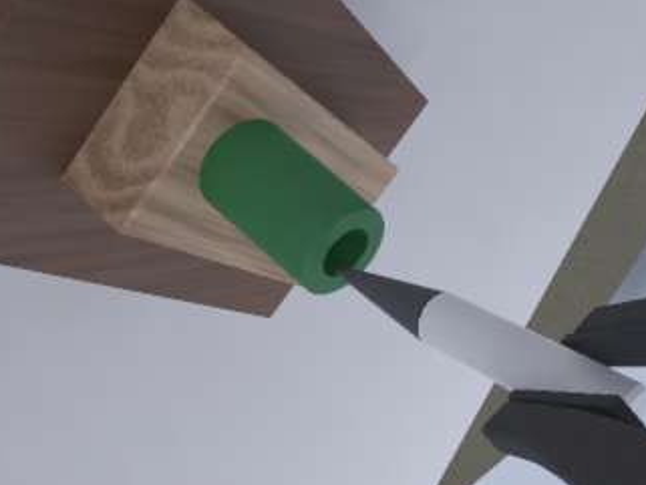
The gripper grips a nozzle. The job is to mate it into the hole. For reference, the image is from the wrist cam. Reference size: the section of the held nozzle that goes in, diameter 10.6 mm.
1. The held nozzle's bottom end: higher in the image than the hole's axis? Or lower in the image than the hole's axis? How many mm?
lower, 3.5 mm
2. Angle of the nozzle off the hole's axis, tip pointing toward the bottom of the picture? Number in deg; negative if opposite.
11
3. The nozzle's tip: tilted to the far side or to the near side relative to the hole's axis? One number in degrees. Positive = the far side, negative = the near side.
18
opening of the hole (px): (346, 253)
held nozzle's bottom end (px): (339, 270)
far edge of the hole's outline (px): (356, 263)
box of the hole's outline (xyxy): [323, 228, 368, 277]
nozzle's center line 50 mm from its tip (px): (529, 364)
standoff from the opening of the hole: 1.6 mm
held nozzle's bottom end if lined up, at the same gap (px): (351, 258)
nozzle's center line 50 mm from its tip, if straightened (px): (519, 426)
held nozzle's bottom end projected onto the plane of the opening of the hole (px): (334, 265)
